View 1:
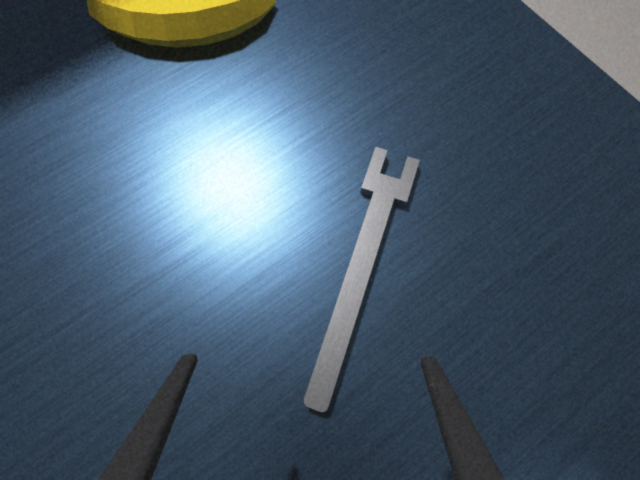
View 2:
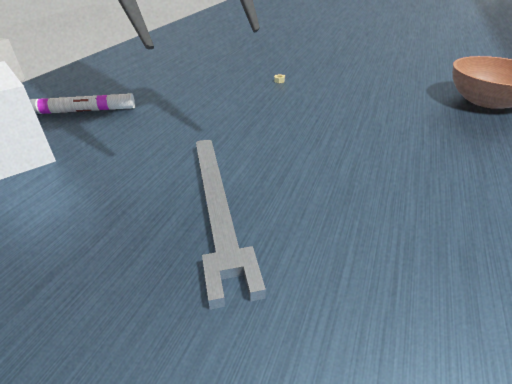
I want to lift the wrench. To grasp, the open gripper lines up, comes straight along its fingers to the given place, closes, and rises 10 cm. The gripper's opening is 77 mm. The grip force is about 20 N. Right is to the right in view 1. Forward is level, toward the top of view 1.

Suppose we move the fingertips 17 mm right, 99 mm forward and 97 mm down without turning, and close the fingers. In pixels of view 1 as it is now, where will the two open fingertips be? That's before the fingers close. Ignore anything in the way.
[282, 203] and [397, 204]

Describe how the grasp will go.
It's held firmly, and lifts cleanly.

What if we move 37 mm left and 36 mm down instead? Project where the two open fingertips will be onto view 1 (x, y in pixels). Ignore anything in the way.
[138, 357] and [314, 359]

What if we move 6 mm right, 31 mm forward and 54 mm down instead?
[248, 292] and [400, 294]

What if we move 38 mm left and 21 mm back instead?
[74, 425] and [308, 428]

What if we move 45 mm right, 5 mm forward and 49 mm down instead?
[325, 346] and [489, 348]

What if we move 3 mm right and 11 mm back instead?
[203, 392] and [433, 395]

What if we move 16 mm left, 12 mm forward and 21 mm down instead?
[176, 327] and [365, 329]
